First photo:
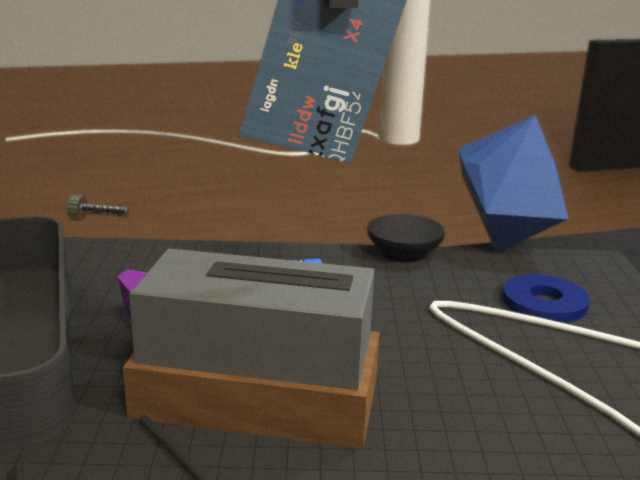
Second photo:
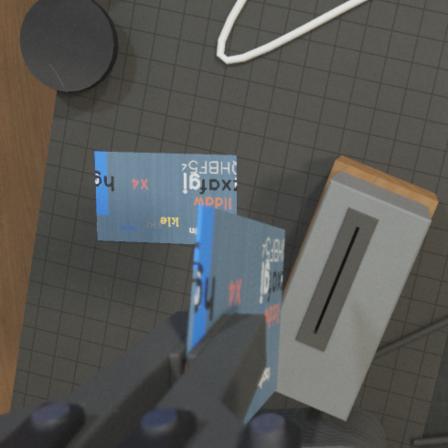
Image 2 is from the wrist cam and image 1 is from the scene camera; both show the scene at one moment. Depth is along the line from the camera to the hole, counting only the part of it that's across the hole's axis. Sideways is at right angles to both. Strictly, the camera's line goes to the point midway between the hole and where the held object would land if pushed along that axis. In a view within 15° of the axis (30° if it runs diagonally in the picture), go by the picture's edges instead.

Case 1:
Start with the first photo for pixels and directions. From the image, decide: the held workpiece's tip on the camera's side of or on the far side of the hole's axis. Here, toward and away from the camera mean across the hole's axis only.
Far side
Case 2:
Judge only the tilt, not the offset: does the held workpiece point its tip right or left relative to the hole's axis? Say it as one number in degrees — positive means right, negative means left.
-16.2
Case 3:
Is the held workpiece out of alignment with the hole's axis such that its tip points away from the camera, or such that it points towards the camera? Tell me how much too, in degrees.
1.4° towards
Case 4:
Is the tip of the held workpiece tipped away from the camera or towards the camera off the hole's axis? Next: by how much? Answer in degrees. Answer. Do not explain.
1.4° towards
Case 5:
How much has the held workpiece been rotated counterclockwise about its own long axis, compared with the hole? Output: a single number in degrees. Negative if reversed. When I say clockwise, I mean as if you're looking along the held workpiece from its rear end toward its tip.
21.4
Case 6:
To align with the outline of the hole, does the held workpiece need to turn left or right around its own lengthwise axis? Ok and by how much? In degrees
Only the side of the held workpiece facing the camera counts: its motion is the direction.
21.4° left
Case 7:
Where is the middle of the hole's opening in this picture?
[280, 274]
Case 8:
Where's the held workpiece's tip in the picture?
[295, 149]
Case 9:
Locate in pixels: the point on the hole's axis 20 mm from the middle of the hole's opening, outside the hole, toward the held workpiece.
[280, 235]
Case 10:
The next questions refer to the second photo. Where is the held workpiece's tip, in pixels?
[279, 307]
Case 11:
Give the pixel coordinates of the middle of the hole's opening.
[336, 281]
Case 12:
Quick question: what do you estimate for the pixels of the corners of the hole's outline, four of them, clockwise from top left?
[355, 227], [359, 229], [316, 333], [313, 331]
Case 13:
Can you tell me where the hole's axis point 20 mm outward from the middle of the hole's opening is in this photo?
[330, 296]
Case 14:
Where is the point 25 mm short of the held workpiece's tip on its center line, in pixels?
[263, 314]
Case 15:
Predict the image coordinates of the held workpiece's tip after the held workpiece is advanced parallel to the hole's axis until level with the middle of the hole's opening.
[308, 261]
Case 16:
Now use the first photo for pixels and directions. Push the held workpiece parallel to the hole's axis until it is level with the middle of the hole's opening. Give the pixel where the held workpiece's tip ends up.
[294, 261]
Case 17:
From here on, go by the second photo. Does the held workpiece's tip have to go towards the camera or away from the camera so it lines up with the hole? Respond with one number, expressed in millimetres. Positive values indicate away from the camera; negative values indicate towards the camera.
2.4
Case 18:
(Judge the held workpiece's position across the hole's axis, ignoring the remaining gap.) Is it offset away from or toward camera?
Toward
